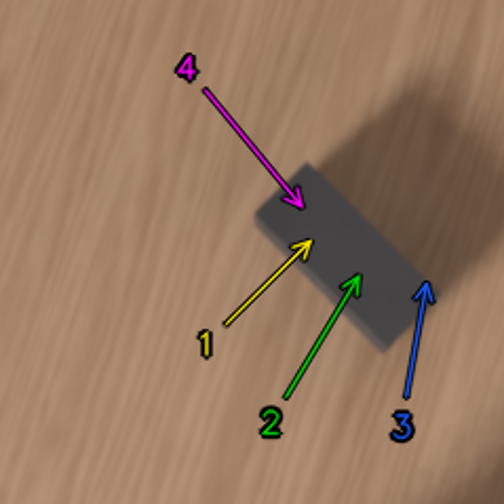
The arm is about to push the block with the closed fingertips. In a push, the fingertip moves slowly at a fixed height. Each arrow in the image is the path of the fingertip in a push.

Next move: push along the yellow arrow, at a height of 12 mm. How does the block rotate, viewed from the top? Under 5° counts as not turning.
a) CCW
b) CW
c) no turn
b
